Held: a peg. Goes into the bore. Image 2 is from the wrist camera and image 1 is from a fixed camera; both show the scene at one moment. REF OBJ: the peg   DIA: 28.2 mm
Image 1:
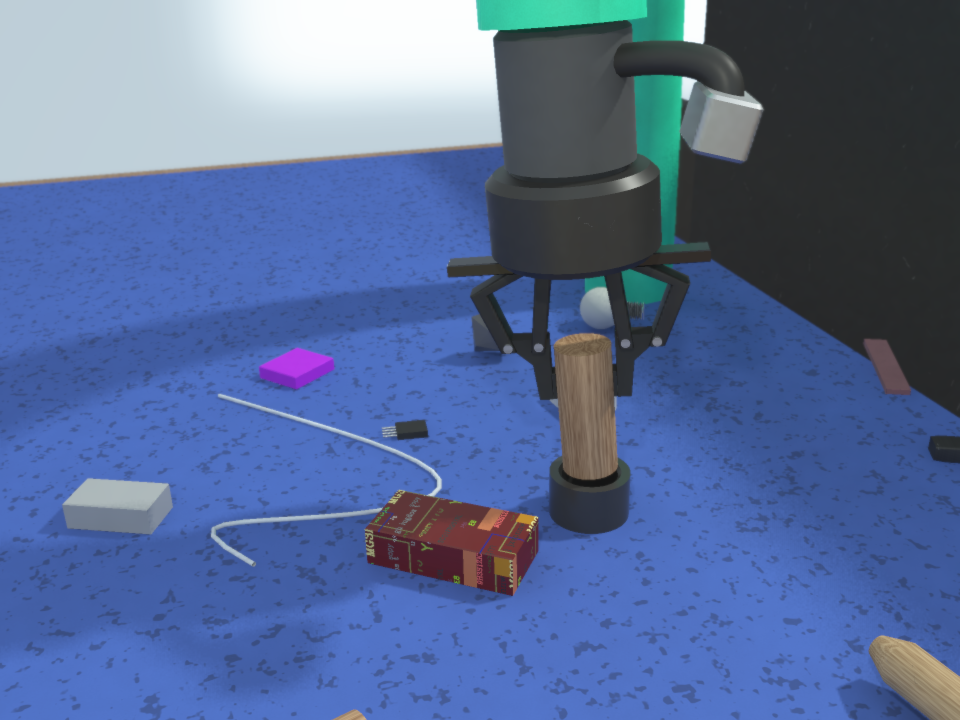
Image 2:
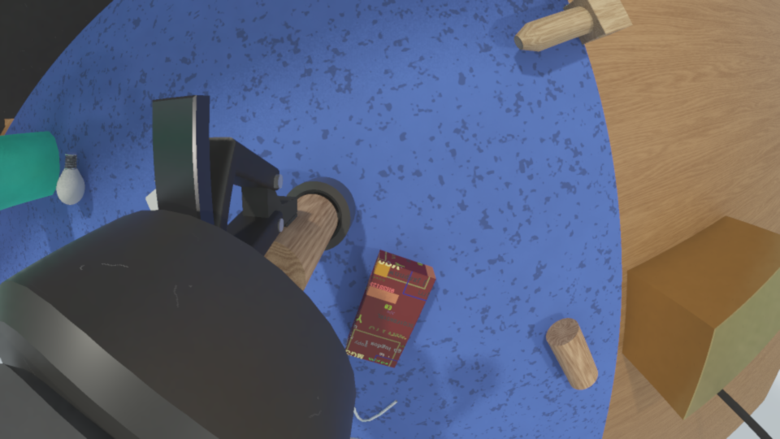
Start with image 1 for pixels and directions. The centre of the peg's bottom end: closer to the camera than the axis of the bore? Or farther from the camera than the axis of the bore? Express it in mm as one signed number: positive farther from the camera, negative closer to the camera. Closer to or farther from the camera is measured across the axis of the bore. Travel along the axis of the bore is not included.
0.0
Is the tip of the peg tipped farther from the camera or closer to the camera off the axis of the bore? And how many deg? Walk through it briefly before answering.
If it were straight, the peg would be seen about 60° from end-on
It's seen about 60° from end-on
Its back end leans 60 - 60 = 0°
=> 0 deg
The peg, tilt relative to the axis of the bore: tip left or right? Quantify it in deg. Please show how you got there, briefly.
Tip at [590, 465]
50 mm back along its center line: [584, 378]
If it were straight, that would be at [592, 378]
The difference has a component of 8.3 px left
At about 2.03 px/mm, that's 8.3 / 2.03 = 4.1 mm
Its back end leans asin(4.1 / 50) = 5° that way, so its tip points right
=> 5 deg right
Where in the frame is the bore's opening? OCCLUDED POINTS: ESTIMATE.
[589, 470]
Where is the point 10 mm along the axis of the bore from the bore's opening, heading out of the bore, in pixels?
[590, 453]
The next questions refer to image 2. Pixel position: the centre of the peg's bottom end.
[313, 218]
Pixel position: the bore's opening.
[314, 217]
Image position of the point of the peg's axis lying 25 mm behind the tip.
[301, 233]
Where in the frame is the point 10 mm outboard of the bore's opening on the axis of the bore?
[310, 221]
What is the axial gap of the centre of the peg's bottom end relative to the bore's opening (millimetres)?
3.1
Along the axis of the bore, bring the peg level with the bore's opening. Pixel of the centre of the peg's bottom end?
[314, 217]
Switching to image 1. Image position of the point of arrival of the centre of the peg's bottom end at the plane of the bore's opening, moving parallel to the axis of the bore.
[590, 470]
